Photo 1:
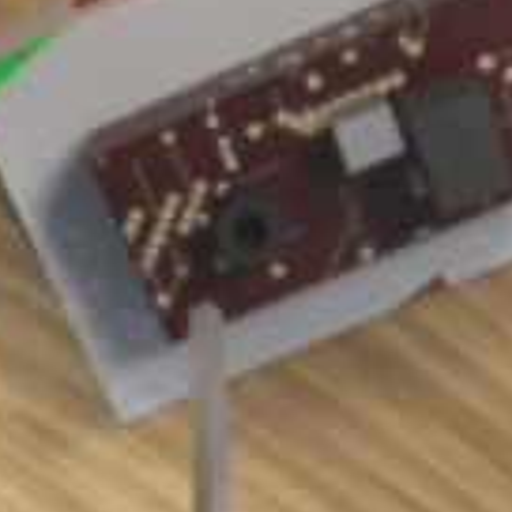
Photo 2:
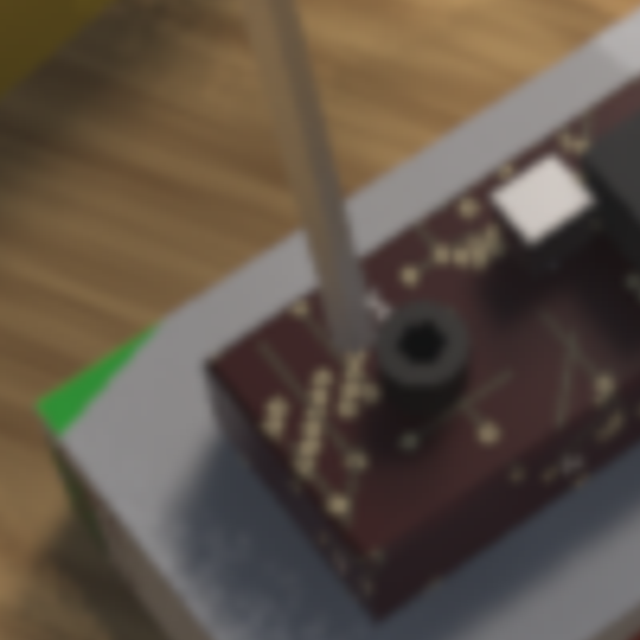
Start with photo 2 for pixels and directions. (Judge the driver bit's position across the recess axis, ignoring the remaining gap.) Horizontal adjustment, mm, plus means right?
4.3 mm
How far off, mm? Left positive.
4.3 mm
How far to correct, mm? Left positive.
-4.3 mm
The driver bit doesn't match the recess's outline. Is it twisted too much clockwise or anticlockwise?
clockwise
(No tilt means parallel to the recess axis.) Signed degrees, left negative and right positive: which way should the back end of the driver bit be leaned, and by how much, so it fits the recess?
+2°
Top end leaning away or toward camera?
toward
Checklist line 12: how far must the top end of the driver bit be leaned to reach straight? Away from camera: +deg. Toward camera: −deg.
4°
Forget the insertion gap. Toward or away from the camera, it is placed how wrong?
Too much toward the camera
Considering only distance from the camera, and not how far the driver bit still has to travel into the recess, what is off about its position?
It is too close to the camera
